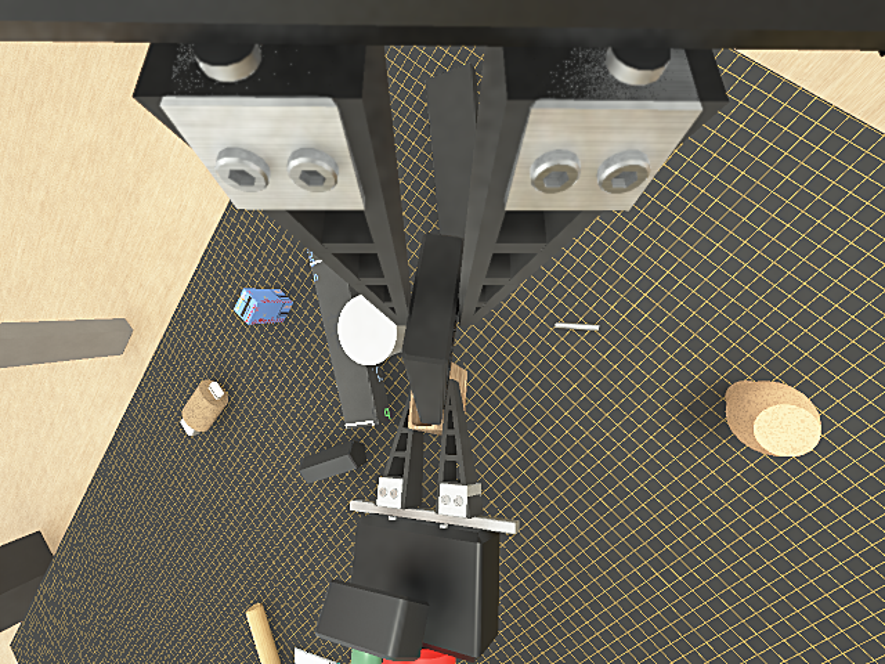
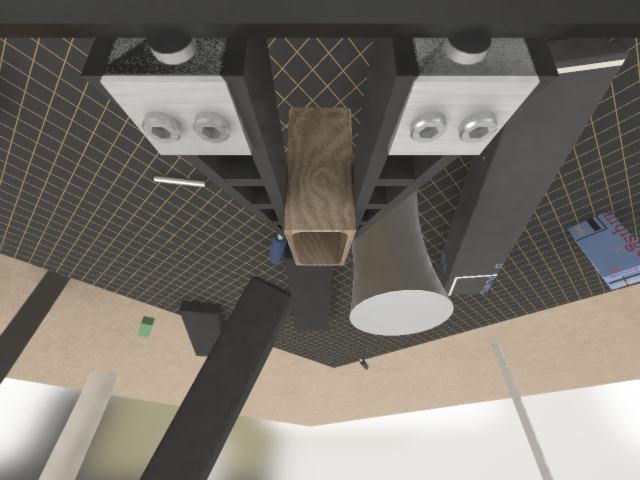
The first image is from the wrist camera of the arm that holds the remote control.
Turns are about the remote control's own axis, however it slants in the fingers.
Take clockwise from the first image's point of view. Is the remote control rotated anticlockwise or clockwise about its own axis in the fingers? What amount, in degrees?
Clockwise, 8°
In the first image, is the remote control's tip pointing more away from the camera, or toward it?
Away
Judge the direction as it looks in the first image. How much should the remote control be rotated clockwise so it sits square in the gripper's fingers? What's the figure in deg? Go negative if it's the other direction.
-8
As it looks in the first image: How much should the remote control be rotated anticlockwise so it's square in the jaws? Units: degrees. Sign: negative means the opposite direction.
8
